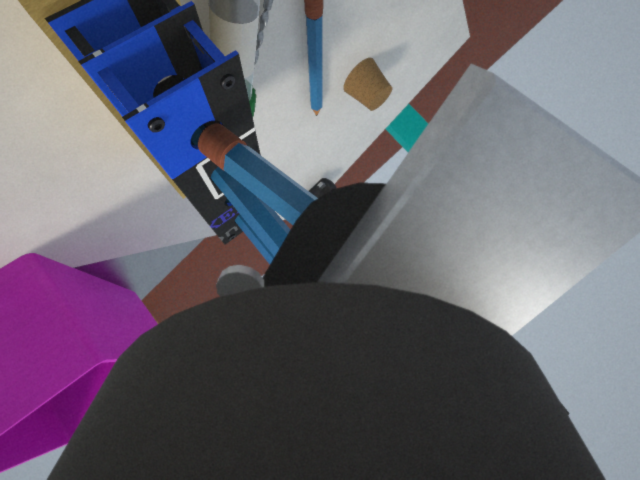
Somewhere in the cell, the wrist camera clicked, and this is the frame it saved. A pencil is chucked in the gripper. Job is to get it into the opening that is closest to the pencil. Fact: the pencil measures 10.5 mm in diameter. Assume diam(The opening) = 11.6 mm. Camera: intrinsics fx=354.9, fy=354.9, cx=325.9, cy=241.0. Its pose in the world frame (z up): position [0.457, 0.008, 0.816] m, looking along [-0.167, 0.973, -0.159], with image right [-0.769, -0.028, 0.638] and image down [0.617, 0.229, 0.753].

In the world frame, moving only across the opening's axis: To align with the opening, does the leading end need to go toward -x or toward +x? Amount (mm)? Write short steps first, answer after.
Move to the right ≈ -0.2 mm, along [-0.99, -0.10, 0.00]
Move away from the viewer ≈ -0.1 mm, along [-0.10, 0.99, 0.00]
x: -0.2 × -0.99 + -0.1 × -0.1 = 0.2 mm
Answer: 0.2 mm +x

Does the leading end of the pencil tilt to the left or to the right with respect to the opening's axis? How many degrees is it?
11° left

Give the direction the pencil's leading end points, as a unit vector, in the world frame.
[0.17, 0.15, -0.97]

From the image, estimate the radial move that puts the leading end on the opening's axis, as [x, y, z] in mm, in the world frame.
[0.2, -0.1, 0.0]

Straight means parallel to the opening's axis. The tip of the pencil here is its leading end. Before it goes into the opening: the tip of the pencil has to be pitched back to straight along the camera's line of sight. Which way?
Toward the lens
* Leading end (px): (210, 137)
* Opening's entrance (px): (207, 135)
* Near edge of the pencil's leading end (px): (203, 130)
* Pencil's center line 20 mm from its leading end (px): (256, 173)
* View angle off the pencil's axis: 51°
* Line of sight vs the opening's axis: 57°
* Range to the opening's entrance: 11.8 cm
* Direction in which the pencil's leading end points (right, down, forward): [-0.76, -0.60, 0.27]
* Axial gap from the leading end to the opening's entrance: 1.1 mm
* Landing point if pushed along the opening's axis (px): (208, 135)
